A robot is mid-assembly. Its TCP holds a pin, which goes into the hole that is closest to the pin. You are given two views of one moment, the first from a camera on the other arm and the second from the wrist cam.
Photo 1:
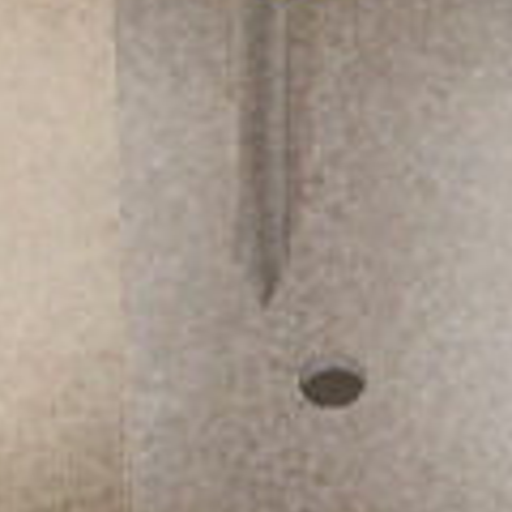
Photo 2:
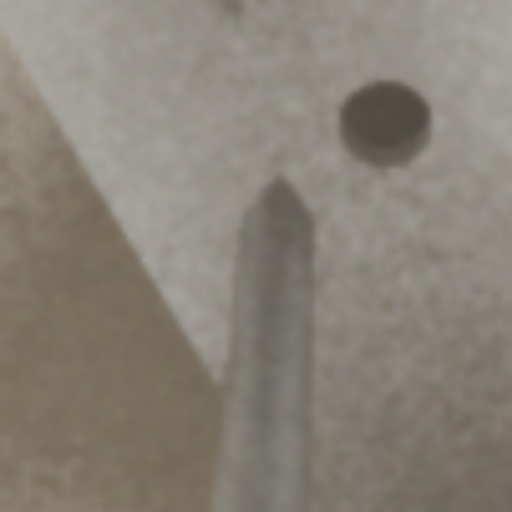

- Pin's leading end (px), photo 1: (264, 305)
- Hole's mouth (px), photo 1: (332, 379)
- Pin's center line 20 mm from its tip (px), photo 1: (261, 170)
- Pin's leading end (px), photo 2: (280, 179)
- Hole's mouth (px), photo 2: (385, 124)
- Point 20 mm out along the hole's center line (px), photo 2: (380, 271)
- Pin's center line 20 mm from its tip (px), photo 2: (271, 325)
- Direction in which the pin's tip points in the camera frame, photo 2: [-0.05, -0.23, 0.97]
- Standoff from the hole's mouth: 8.7 mm
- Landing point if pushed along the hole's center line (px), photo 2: (288, 120)
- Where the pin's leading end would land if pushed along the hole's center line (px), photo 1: (269, 355)
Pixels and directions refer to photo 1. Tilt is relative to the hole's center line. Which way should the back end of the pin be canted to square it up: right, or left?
It should be canted left.
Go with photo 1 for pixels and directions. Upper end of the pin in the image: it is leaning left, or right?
right
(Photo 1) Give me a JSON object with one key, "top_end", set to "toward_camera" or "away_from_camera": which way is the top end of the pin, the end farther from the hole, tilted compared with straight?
{"top_end": "away_from_camera"}
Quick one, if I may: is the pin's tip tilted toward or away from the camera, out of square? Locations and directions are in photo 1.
Toward
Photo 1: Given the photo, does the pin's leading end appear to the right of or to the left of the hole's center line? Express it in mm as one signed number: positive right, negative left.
-5.9
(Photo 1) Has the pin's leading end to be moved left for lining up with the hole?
No
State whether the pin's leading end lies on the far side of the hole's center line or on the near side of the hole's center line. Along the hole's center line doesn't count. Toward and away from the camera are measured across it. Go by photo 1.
Far side
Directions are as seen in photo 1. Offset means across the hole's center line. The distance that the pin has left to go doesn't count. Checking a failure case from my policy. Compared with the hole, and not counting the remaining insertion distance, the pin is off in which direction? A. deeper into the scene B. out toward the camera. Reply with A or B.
A
